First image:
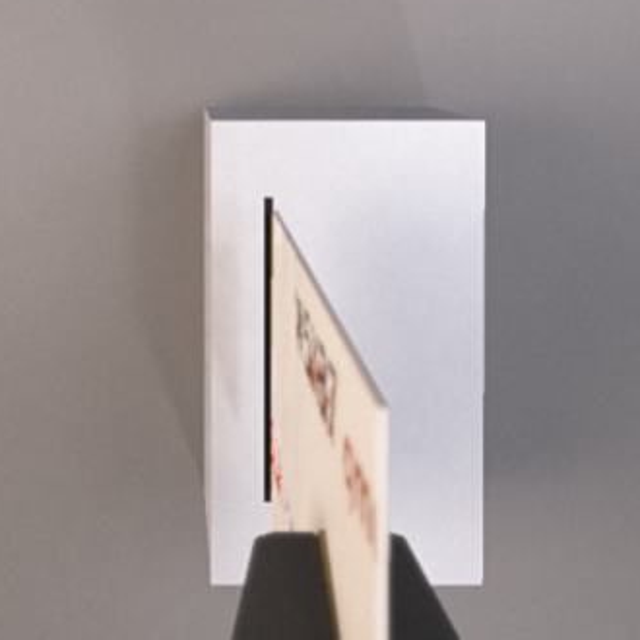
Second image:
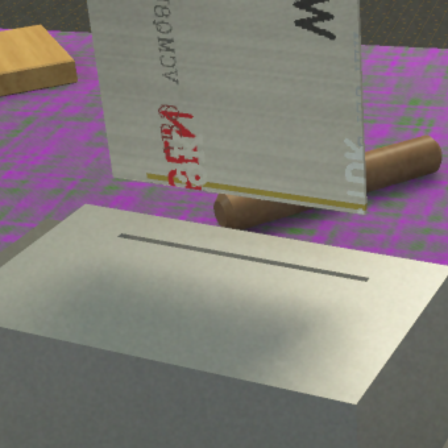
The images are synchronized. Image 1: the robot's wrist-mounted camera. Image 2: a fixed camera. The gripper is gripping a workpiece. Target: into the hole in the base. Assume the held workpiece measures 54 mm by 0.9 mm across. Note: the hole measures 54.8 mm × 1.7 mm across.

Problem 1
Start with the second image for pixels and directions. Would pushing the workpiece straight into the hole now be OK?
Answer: Yes. It's lined up and straight, so guide it straight in.
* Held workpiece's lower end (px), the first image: (274, 373)
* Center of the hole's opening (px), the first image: (268, 349)
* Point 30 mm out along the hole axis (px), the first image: (287, 412)
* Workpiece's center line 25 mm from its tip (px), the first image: (292, 434)
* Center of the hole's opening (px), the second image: (238, 256)
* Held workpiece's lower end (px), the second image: (235, 194)
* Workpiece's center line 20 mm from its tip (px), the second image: (225, 95)
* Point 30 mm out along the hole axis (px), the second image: (226, 112)
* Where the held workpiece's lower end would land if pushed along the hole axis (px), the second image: (240, 256)
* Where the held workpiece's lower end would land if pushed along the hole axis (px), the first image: (266, 348)
